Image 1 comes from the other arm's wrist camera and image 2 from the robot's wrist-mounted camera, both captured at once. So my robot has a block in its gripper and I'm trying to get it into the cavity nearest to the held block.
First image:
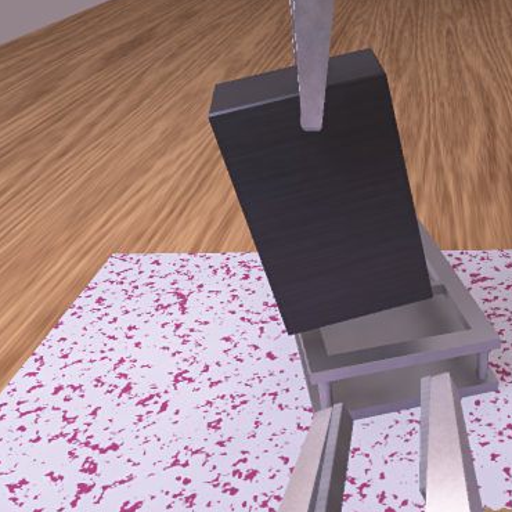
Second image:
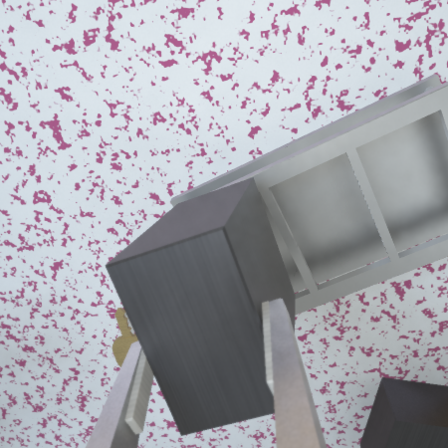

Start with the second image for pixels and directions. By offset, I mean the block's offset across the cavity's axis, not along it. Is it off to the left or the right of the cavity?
left
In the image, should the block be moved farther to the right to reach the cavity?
Yes
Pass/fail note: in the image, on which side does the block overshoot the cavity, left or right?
Left
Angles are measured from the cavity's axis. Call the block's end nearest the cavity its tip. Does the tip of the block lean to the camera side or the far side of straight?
It leans to the far side, by 9°.
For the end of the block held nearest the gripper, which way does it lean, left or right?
left
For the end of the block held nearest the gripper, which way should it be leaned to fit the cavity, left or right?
right
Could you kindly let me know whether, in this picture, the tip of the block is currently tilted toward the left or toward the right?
The tip is tilted toward the right.
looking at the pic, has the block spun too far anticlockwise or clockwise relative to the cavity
clockwise
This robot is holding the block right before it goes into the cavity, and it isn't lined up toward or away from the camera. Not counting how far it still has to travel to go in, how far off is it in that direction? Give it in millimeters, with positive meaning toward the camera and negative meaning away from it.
+11.9 mm
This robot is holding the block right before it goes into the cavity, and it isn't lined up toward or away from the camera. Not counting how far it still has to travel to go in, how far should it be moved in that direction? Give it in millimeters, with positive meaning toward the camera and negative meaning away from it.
-11.9 mm
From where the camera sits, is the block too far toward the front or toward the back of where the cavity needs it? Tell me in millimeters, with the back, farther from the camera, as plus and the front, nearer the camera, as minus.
-11.9 mm
